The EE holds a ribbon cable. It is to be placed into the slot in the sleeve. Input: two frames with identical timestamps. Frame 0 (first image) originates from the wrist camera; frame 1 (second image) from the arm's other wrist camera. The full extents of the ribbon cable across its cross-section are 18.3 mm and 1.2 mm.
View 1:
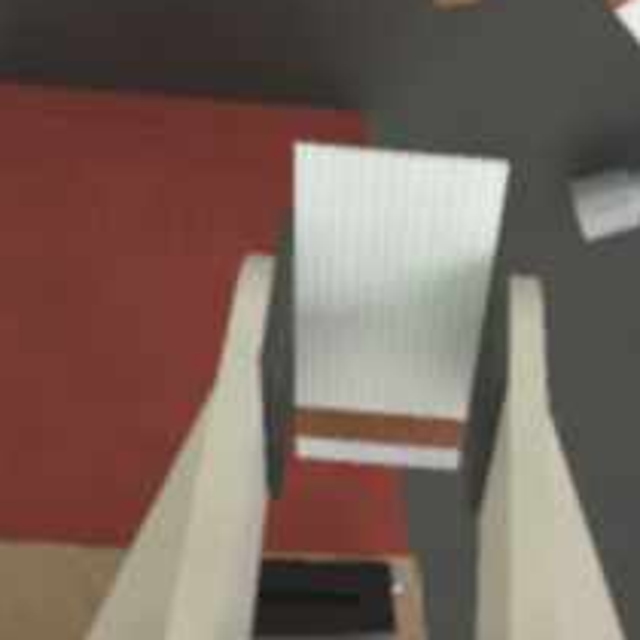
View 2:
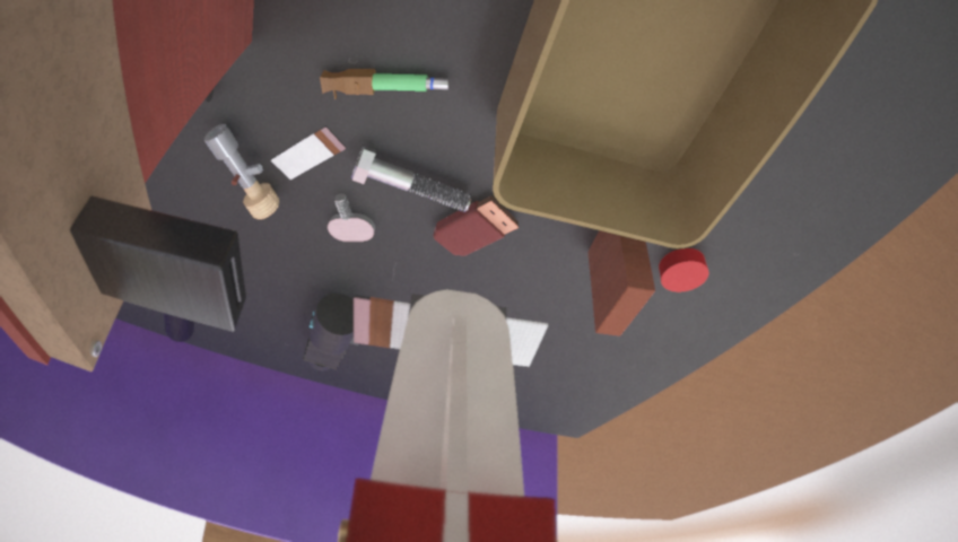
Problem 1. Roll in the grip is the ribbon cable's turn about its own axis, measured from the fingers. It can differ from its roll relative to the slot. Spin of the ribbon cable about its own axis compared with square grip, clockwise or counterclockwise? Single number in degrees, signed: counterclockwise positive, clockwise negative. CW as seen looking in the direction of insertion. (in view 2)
0
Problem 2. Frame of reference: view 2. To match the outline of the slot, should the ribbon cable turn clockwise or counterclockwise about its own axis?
counterclockwise
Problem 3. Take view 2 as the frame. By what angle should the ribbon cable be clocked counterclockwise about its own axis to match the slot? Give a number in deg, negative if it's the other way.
8
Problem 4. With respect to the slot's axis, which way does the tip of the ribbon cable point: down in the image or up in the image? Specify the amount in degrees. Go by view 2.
down, 4°
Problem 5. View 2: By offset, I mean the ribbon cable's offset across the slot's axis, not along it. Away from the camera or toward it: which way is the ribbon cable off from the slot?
away
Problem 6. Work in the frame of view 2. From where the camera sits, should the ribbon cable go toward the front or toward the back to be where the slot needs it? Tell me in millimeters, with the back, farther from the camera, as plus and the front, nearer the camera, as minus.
-7 mm
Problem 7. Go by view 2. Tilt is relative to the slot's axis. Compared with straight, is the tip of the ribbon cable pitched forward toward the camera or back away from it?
The tip is pitched back away from the camera.
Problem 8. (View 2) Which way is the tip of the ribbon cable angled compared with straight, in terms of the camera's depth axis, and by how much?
Away from the camera, 6°
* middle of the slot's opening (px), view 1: [286, 595]
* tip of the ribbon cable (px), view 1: [377, 458]
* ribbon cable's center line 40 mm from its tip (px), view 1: [396, 223]
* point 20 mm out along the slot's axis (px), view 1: [304, 522]
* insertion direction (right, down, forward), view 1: [-0.21, 0.71, 0.68]
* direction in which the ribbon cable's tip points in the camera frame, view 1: [-0.09, 0.71, 0.70]
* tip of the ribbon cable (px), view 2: [354, 319]
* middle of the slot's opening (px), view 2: [235, 284]
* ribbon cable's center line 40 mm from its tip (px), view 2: [506, 341]
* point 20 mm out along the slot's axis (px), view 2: [311, 303]
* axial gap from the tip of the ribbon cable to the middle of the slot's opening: 31 mm
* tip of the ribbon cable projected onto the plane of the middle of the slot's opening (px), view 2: [240, 292]
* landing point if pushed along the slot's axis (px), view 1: [339, 580]
